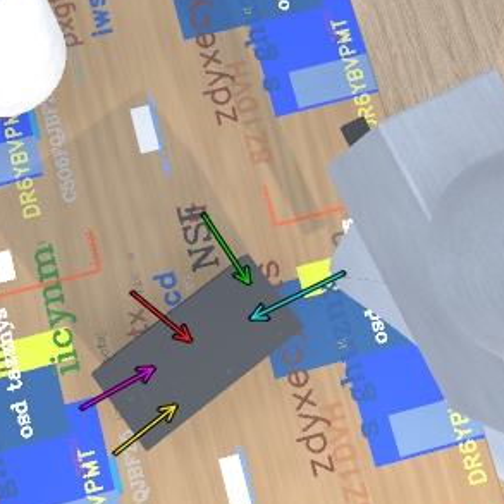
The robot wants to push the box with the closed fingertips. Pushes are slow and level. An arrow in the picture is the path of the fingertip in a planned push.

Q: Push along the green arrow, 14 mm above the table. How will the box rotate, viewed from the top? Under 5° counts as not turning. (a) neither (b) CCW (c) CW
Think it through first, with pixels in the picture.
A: The push goes from (203, 214) to (248, 282).
In the picture, it goes mostly down.
The center of mass is at (197, 346).
The push's line passes right of the center of mass.
Pushing down, right of the center of mass, turns it clockwise.
Answer: c
